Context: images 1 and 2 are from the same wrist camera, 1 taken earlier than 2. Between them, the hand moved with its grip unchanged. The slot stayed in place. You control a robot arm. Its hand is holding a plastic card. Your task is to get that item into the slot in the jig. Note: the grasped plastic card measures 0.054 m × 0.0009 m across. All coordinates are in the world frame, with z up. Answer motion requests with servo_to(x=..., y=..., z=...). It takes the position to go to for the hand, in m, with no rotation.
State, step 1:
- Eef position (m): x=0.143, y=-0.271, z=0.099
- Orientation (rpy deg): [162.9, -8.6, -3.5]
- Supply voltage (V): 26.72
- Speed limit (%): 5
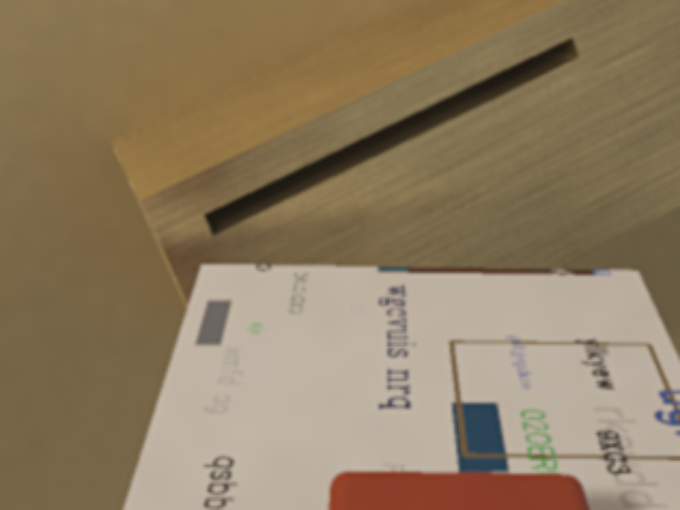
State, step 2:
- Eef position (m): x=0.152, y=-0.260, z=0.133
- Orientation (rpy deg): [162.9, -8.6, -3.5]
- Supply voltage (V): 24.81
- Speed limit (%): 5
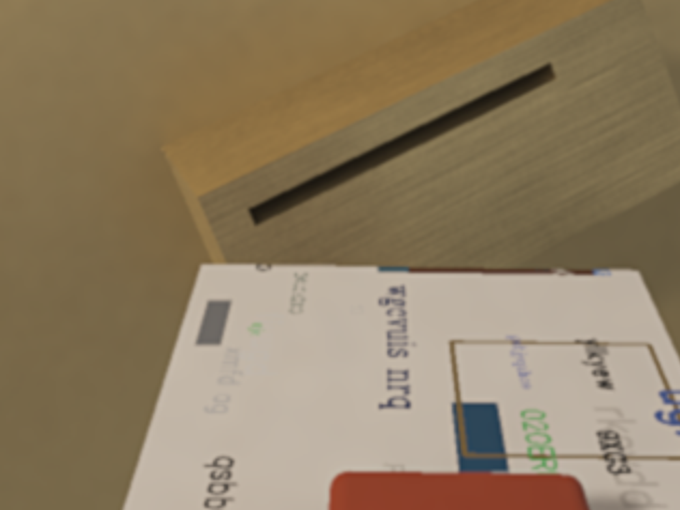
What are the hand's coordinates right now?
x=0.152, y=-0.260, z=0.133

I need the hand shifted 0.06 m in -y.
servo_to(x=0.152, y=-0.320, z=0.133)
